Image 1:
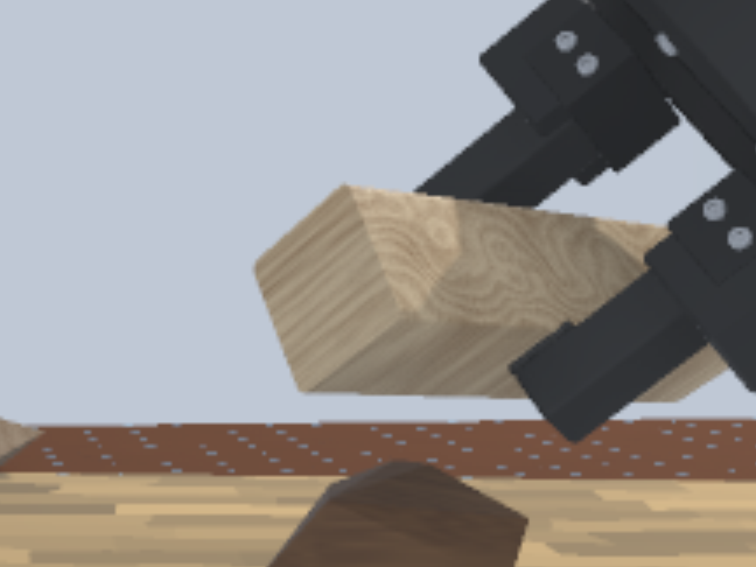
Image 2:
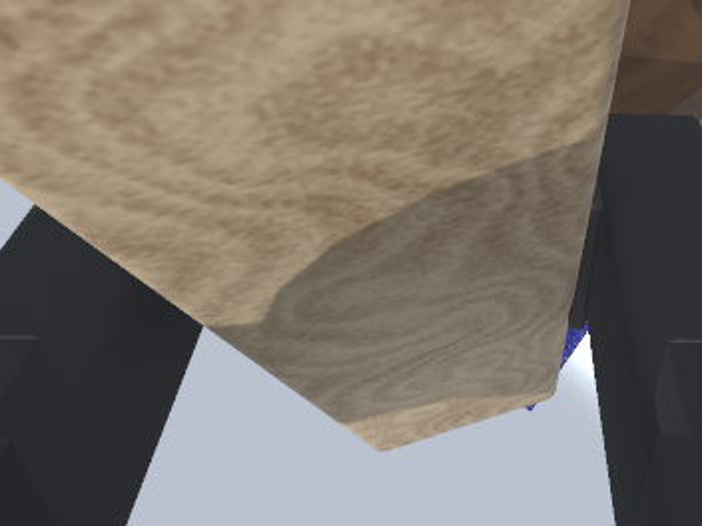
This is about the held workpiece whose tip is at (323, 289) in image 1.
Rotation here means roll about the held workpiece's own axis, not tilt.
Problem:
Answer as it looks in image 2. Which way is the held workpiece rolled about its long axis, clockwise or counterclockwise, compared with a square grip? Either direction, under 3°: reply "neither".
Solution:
counterclockwise

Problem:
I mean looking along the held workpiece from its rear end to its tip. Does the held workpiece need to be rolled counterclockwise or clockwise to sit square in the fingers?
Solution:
clockwise

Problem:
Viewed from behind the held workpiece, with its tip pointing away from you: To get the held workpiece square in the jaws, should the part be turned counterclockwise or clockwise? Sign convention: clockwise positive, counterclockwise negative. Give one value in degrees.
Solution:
+16

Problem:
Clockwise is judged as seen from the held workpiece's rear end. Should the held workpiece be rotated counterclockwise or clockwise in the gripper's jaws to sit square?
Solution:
clockwise
